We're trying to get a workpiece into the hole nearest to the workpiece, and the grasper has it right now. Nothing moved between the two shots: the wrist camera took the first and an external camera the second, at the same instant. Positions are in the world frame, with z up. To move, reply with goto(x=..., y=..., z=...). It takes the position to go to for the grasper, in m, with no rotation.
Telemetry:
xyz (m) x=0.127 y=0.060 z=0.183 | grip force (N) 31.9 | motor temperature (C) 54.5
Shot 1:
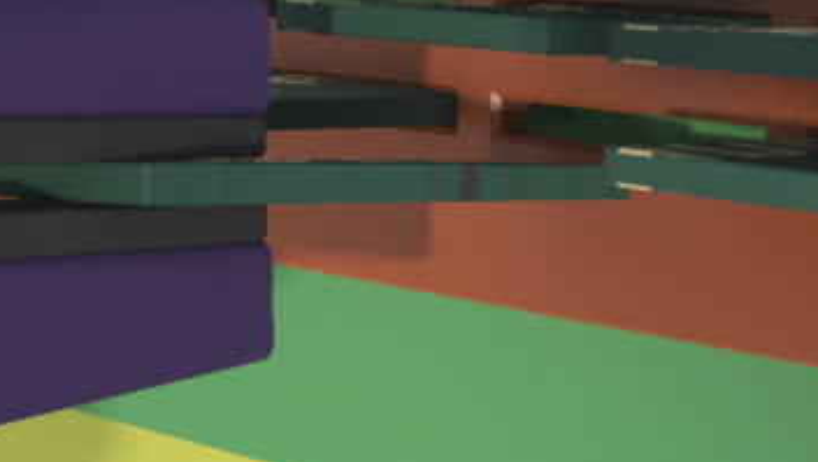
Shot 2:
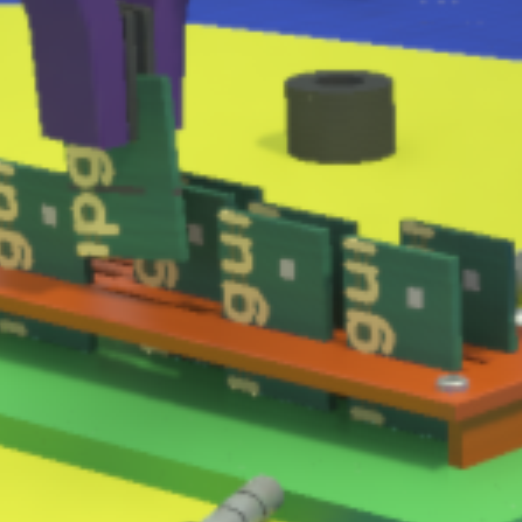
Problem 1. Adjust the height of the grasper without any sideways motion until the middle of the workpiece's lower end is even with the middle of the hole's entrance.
goto(x=0.127, y=0.060, z=0.175)
